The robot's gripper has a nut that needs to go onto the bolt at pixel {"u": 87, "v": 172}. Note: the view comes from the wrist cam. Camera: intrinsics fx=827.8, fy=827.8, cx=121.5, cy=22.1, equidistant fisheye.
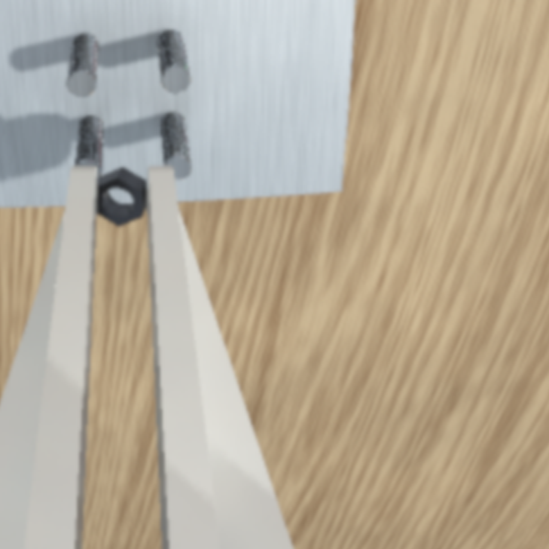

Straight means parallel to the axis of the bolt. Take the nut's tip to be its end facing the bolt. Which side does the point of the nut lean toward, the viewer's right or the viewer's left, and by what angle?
The viewer's right, 13°

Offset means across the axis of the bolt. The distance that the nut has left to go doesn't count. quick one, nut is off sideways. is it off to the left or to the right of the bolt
to the right

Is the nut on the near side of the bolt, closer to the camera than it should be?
Yes
